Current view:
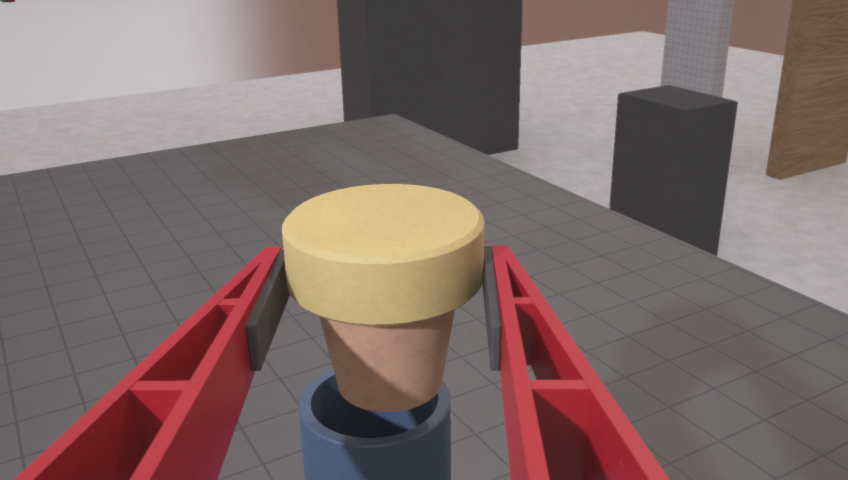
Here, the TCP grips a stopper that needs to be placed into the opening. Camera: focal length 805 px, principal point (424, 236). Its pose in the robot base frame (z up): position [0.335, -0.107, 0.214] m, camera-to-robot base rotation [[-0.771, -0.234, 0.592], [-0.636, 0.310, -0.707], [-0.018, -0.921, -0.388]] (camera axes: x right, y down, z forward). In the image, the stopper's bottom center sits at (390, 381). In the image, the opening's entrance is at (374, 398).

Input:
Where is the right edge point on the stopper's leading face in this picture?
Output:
(441, 378)
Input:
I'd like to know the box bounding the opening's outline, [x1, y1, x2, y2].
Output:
[311, 364, 438, 437]
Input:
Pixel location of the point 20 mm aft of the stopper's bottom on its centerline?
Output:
(386, 294)
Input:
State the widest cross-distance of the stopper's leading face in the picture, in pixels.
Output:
103 px
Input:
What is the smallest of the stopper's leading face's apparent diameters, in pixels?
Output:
58 px
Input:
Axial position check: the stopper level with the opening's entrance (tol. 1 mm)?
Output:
no
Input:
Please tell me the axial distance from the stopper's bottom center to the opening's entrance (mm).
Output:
9 mm
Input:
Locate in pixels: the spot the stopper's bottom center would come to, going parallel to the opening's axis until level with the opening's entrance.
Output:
(391, 418)
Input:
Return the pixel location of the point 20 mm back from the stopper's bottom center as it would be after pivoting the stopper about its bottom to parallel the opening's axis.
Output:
(386, 294)
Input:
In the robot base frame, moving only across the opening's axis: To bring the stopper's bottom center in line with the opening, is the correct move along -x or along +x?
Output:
+x
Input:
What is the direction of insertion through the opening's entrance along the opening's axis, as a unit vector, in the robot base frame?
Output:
[0.00, 0.00, -1.00]
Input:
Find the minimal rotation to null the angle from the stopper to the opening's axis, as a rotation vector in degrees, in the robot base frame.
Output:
[0, 0, 0]
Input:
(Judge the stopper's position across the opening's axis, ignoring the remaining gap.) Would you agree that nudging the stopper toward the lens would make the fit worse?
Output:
Yes
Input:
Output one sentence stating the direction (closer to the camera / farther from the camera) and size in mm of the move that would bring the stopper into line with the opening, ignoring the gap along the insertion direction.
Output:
Move it 8 mm farther from the camera.
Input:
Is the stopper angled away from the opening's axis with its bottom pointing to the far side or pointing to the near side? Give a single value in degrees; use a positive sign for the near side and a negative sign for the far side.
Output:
-1
